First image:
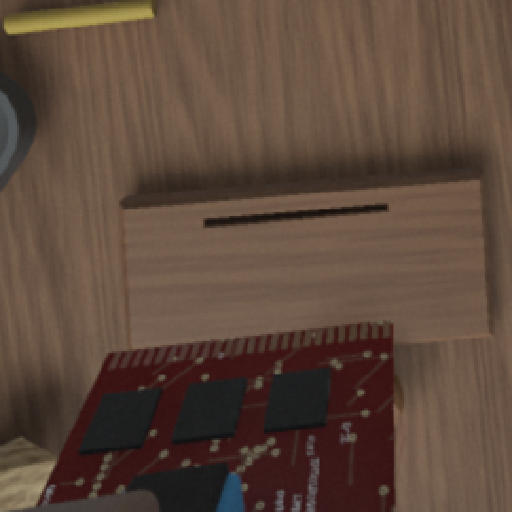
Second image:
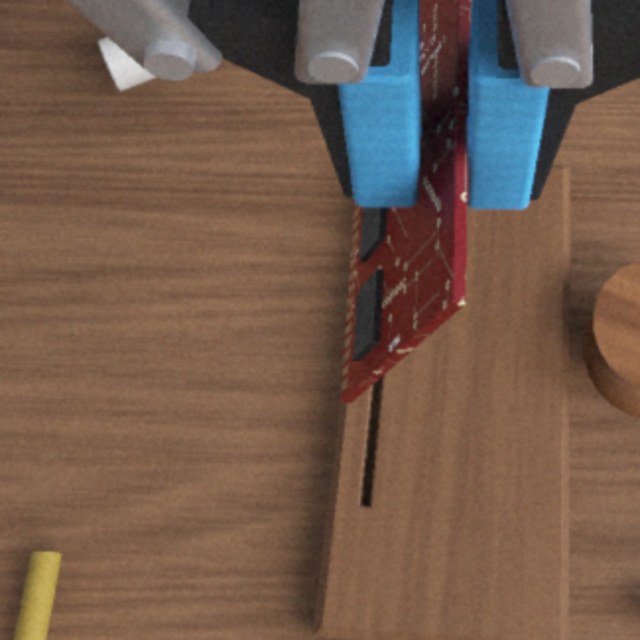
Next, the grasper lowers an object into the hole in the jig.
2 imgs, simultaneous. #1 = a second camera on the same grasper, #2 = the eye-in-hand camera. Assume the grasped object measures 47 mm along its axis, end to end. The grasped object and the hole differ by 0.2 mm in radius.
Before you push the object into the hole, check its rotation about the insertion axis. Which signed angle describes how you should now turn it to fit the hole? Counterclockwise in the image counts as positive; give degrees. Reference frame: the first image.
-3°

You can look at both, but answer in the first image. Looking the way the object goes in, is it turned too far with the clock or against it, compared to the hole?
Against it

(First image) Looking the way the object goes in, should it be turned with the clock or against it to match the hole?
With it

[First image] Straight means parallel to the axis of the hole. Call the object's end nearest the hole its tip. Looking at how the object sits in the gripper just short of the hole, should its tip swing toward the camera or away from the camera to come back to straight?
Its tip should swing 18° away from the camera.

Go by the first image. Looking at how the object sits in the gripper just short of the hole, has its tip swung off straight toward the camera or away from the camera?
Its tip has swung 18° toward the camera.

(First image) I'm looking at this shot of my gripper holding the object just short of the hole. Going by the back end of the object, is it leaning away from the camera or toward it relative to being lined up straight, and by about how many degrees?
Away from the camera, 18°
